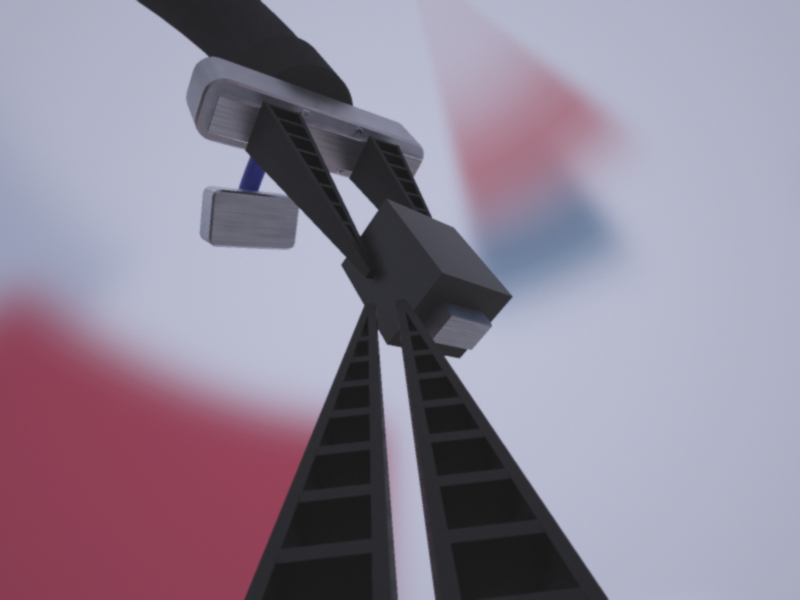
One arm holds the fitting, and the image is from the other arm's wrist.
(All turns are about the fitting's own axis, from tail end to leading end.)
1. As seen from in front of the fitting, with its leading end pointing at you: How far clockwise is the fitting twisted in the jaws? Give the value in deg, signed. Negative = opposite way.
8.2
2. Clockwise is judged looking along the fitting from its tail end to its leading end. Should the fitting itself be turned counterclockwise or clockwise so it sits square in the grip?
clockwise
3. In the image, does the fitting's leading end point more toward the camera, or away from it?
toward
